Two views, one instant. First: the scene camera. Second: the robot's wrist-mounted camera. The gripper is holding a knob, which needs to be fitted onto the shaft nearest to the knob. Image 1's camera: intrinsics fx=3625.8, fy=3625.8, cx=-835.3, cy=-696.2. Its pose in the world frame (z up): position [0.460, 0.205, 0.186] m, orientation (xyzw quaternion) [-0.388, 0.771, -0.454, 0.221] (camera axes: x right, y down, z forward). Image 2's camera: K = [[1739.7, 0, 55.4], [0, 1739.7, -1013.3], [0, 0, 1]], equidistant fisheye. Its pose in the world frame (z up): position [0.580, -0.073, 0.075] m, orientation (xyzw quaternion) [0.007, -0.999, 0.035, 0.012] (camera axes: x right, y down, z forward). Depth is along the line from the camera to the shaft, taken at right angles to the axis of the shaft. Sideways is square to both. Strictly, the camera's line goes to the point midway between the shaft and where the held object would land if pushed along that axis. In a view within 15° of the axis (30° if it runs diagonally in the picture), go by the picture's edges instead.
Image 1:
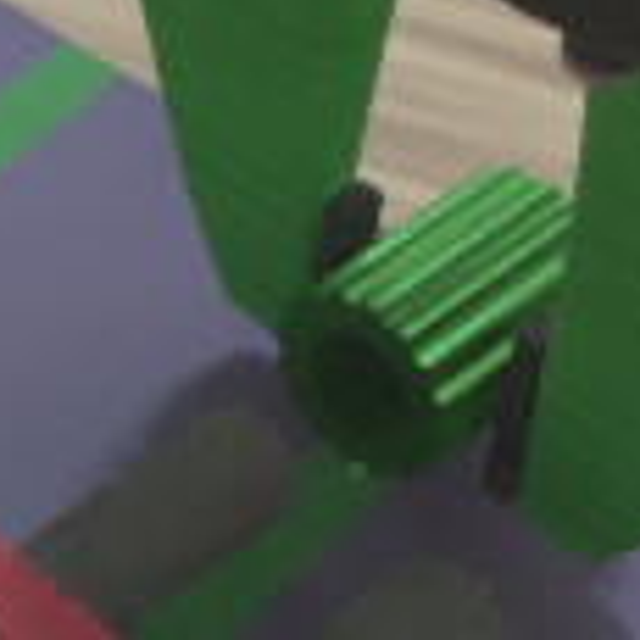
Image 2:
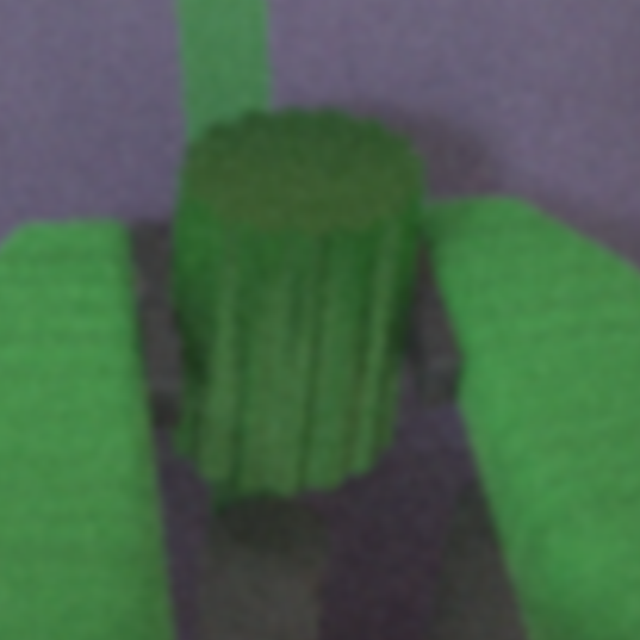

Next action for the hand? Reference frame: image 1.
It's lined up and straight, so push it straight on.
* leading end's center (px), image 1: (357, 385)
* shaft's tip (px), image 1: (263, 452)
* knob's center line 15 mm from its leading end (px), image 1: (478, 299)
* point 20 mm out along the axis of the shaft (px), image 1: (431, 333)
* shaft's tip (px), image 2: (268, 523)
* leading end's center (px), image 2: (279, 421)
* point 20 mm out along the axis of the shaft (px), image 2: (288, 326)
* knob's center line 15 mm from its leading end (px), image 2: (295, 258)
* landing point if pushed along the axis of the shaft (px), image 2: (268, 524)
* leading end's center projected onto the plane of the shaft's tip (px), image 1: (263, 451)
